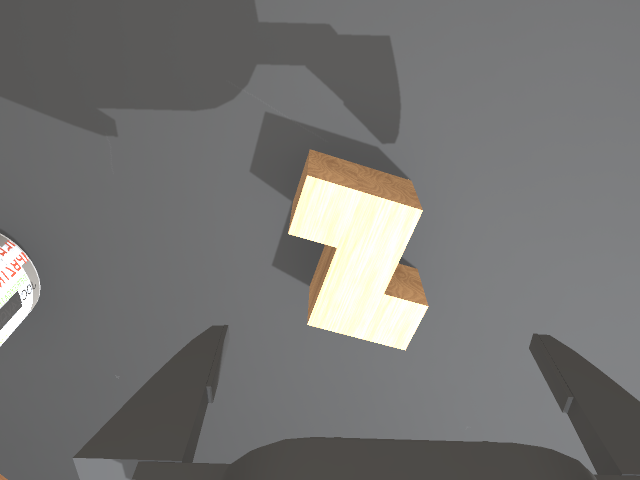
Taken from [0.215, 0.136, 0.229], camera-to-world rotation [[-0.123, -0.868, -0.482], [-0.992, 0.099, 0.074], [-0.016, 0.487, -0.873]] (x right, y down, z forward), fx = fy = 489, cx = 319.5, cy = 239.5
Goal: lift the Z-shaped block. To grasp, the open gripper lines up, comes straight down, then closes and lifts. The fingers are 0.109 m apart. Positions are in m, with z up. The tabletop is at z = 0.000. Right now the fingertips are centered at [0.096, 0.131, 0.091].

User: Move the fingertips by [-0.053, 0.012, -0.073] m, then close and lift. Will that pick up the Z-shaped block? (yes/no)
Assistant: no

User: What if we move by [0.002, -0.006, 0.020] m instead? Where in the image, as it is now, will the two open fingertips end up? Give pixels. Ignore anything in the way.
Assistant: [234, 365] and [571, 374]

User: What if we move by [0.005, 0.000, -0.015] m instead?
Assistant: [233, 296] and [517, 304]
